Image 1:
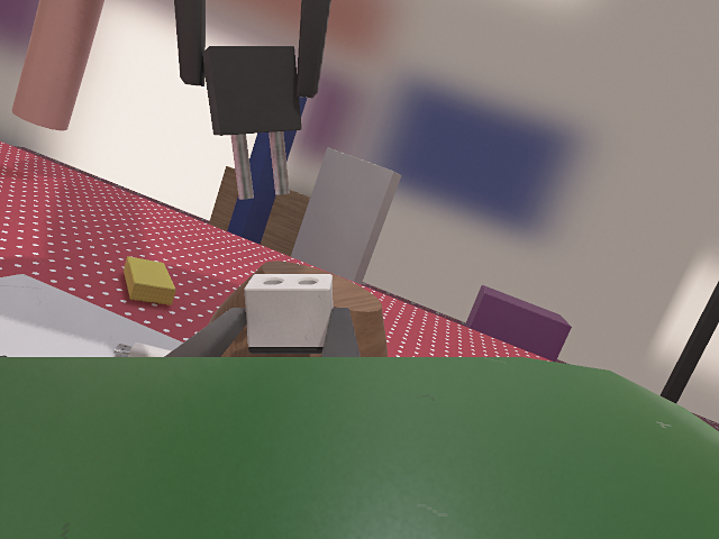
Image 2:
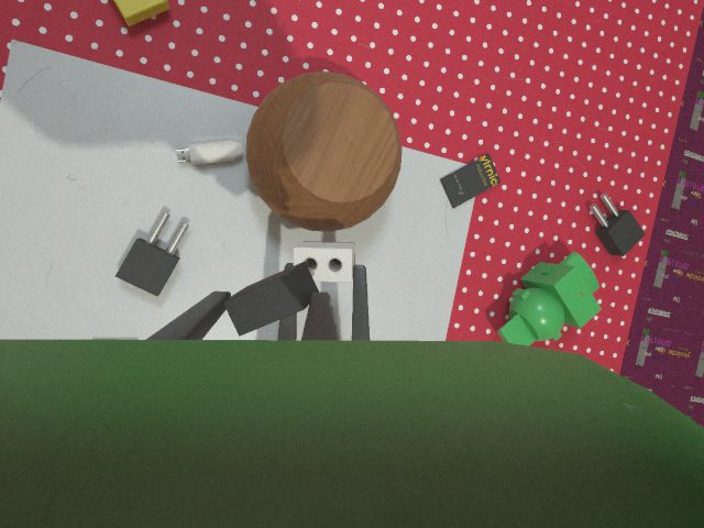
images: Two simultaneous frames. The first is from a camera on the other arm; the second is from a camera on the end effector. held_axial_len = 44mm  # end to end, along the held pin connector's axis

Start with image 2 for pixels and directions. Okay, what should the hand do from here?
Swing the held pin connector's rear end 3 deg right, pivoting on its leading end. Turn it 25 deg clockwise, as seen from its rear end. Move the held pin connector 7 mm right. Then guide it straight in.

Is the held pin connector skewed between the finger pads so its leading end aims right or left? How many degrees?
right, 9 deg

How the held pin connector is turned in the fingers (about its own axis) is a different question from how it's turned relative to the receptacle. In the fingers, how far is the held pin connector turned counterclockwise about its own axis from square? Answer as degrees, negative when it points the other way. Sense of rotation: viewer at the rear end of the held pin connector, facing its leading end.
25
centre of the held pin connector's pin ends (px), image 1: x=264, y=195
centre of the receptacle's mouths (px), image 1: x=290, y=281
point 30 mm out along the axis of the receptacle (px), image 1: x=286, y=193
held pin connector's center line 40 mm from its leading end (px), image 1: x=249, y=63
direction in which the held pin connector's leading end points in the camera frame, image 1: [0.06, 0.96, 0.29]
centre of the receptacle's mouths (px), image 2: x=322, y=265
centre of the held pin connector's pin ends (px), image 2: x=296, y=278
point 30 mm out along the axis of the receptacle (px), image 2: x=312, y=277
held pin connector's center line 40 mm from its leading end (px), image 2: x=266, y=302
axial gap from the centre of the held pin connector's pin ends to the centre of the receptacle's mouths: 29 mm
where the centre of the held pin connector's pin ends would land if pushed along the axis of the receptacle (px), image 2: x=307, y=265
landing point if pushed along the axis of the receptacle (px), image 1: x=269, y=281

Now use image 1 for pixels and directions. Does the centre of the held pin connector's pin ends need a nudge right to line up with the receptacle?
yes

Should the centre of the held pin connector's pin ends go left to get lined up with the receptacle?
no
